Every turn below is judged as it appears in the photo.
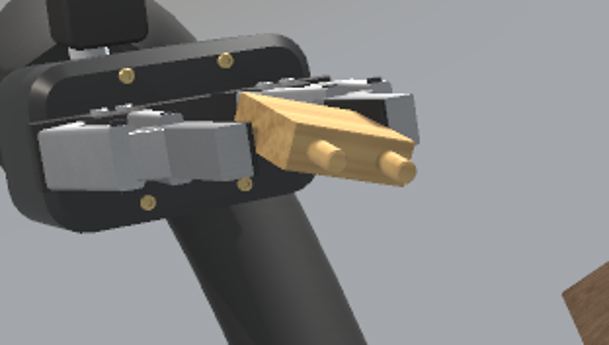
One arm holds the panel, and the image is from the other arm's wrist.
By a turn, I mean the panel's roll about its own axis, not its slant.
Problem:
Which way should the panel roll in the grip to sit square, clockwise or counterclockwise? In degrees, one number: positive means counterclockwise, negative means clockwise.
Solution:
18.2
